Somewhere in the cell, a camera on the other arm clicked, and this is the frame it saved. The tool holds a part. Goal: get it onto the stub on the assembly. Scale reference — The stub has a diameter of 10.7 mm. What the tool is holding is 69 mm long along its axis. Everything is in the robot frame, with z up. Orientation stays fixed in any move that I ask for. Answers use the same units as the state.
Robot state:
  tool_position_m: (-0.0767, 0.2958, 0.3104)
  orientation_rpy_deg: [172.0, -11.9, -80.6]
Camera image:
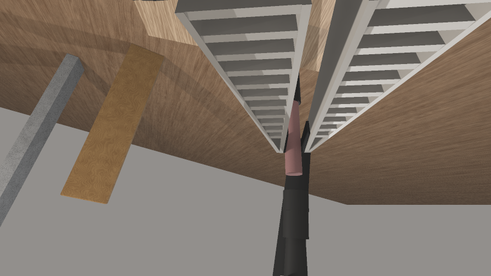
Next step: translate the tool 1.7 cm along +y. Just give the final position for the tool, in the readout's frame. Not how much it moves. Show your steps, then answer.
Now at (-0.0767, 0.2958, 0.3104)
Move by (0.0000, 0.0170, 0.0000)
x: -0.0767 + 0.0000 = -0.0767
y: 0.2958 + 0.0170 = 0.3128
z: 0.3104 + 0.0000 = 0.3104
Answer: (-0.0767, 0.3128, 0.3104)
